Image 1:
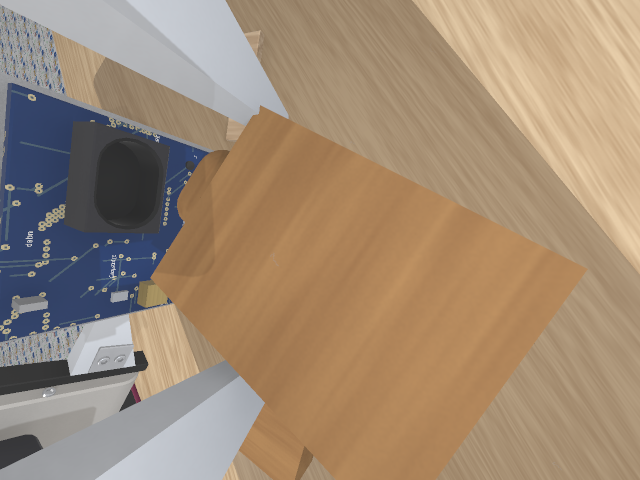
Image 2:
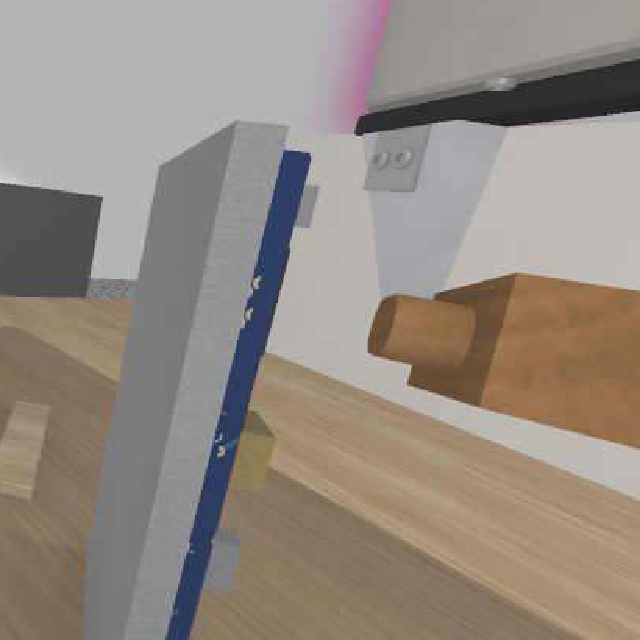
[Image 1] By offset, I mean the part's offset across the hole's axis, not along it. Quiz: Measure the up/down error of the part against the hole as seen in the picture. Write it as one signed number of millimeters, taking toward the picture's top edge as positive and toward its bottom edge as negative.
+3.9 mm

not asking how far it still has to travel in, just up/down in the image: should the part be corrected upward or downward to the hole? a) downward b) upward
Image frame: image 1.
a

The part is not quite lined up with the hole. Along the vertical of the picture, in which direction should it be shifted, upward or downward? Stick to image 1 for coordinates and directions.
Downward

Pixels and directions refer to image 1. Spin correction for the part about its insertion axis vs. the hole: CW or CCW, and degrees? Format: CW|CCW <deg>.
CCW 12

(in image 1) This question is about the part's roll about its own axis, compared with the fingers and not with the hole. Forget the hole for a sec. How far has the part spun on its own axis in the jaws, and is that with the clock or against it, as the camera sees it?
12 degrees with the clock

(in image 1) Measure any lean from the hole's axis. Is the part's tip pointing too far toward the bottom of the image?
No

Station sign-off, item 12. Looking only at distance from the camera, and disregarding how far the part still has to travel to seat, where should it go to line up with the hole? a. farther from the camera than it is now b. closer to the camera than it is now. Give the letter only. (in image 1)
b

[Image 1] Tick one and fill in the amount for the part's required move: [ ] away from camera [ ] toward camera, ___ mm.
Toward camera, 4.3 mm
